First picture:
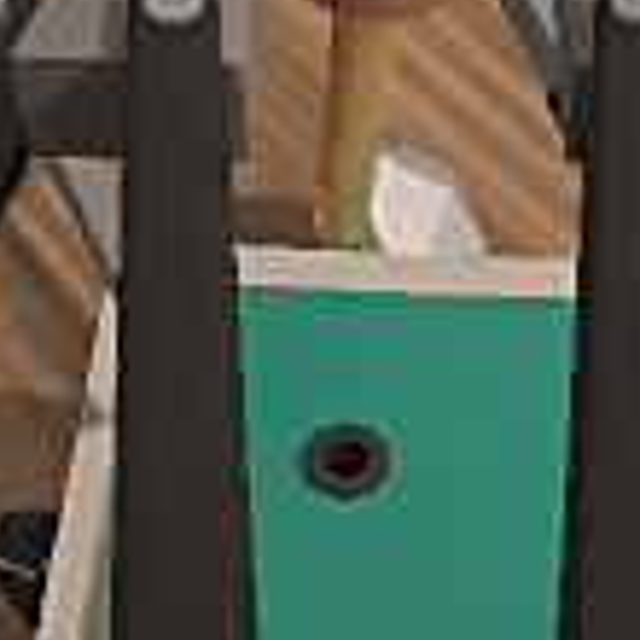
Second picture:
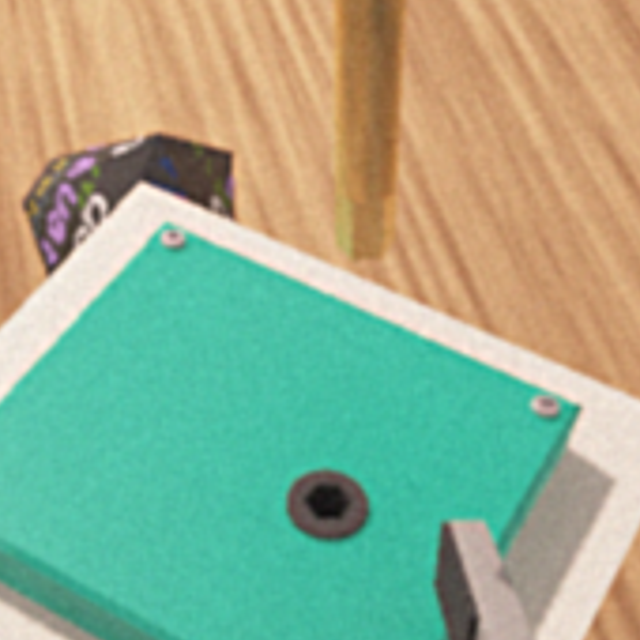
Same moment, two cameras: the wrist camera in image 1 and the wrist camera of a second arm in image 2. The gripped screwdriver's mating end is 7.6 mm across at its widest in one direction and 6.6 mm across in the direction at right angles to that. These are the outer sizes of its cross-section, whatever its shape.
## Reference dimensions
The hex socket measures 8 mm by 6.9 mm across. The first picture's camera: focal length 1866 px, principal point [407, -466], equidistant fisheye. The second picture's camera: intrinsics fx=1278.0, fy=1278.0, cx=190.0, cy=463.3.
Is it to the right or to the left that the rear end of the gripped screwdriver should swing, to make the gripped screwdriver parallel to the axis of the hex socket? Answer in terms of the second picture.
right

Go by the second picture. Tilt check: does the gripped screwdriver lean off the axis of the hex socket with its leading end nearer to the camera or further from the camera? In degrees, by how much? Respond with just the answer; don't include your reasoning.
1° nearer

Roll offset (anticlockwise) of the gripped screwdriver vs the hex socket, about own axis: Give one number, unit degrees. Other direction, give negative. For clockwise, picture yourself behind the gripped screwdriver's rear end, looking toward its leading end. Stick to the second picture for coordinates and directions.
3

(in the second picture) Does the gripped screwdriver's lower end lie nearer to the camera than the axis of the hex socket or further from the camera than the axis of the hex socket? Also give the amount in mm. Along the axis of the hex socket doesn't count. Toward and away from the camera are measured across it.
0 mm

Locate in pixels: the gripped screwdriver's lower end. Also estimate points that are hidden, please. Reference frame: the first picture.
[339, 228]

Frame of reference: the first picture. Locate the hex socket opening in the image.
[345, 457]

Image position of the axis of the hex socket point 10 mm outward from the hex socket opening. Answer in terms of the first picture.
[344, 423]

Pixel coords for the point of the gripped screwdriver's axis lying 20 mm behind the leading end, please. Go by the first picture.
[352, 126]

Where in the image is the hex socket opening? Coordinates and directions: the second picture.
[327, 501]

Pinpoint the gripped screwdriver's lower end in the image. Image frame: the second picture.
[364, 244]

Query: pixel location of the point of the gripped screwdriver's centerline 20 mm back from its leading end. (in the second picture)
[367, 112]

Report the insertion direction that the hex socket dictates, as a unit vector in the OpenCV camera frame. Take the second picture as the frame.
[-0.01, 0.59, 0.81]

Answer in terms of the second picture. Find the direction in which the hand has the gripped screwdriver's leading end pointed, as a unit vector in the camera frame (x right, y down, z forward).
[0.09, 0.61, 0.79]

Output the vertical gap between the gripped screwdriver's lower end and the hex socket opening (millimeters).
57

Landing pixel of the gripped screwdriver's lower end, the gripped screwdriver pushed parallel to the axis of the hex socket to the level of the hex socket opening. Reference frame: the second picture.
[323, 501]

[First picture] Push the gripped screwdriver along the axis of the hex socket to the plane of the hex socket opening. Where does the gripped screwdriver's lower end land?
[349, 455]

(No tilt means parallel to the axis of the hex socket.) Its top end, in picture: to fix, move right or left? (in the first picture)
left

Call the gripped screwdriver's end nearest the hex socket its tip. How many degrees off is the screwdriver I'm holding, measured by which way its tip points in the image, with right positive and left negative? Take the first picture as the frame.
-6°
